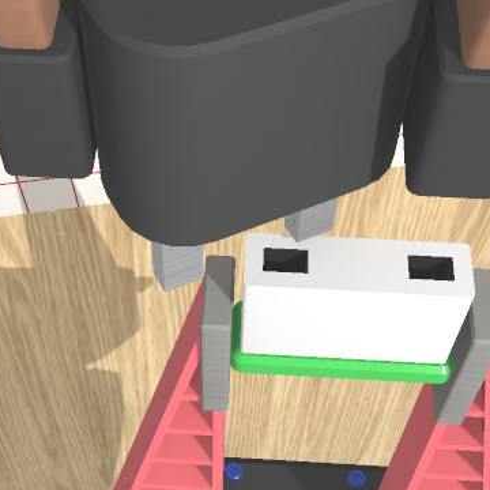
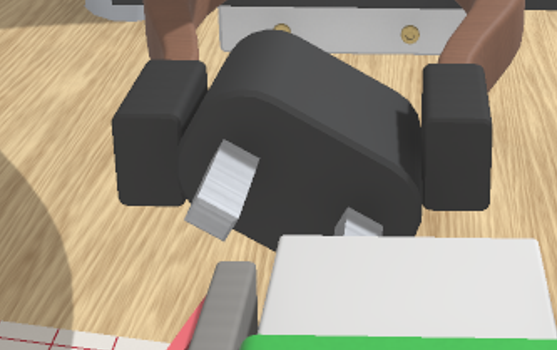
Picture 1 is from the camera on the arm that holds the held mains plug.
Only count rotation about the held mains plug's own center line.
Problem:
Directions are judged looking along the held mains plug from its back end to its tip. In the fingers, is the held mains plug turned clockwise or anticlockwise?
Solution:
Anticlockwise
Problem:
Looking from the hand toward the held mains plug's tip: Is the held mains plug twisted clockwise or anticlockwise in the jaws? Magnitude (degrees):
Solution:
Anticlockwise, 30°
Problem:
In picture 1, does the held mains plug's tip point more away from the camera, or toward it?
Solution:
Away
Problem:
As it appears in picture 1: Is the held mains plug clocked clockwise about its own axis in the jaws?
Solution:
No
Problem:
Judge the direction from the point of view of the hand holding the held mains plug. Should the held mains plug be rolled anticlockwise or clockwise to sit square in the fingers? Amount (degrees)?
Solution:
Clockwise, 30°
